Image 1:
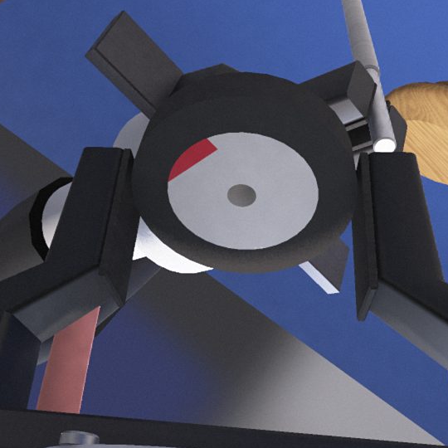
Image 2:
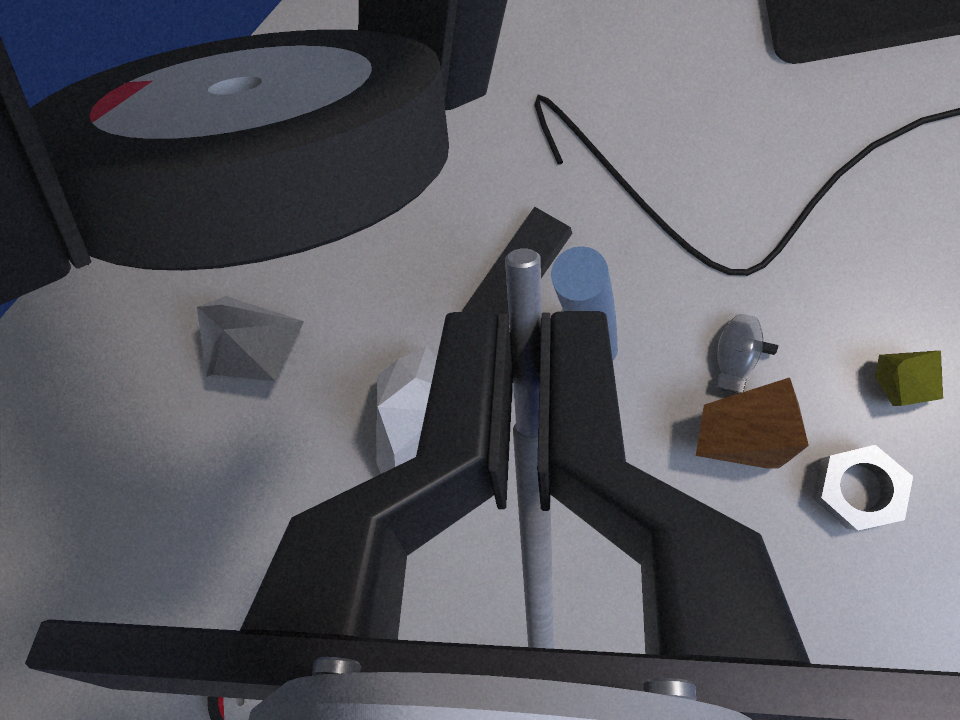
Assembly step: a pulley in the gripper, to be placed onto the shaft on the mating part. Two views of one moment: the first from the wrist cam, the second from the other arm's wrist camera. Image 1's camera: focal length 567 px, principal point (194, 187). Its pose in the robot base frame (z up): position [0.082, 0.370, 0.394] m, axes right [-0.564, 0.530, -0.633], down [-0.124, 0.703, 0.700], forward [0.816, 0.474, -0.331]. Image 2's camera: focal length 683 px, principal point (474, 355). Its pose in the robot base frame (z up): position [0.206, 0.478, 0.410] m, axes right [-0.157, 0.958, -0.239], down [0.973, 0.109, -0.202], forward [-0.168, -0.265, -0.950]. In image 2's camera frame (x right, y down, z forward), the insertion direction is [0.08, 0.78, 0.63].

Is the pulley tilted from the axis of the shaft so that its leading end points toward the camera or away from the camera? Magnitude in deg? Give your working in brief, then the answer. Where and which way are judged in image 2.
Leading end at (261, 172)
10 mm back along its center line: (235, 86)
If it were straight, that would be at (235, 86)
The difference has a component of 0.0 px away from the camera
At about 3.01 px/mm, that's 0.0 / 3.01 = 0.0 mm
Its tail end leans asin(0.0 / 10) = 0° that way
Answer: 0°

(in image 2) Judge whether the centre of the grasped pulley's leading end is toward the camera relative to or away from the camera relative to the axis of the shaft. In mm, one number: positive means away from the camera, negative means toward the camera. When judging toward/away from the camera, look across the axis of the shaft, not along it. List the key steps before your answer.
Image 2: leading end at (261, 172), shaft at (522, 256)
Image 1: leading end at (244, 165), shaft at (385, 147)
Let g be the gap along the axis, d the offset away from image 2's camera, and s the offset to the right in image 2
s ≈ -33.0 mm
In image 2 it looks 11.6 mm out along the axis: 0.86 g + 0.5 d + 0.09 s = 11.6
In image 1 it looks -28.5 mm across the axis (right is positive): 0.82 d + 0.58 s = -28.5
Solving: g = 23.6 mm, d = -11.4 mm
Answer: -11.4
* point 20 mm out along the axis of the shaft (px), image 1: (396, 197)
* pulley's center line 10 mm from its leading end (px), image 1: (241, 195)
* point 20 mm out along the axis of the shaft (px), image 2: (516, 130)
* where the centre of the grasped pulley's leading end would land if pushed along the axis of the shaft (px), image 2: (308, 332)
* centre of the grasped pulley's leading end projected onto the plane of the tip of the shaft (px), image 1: (250, 109)
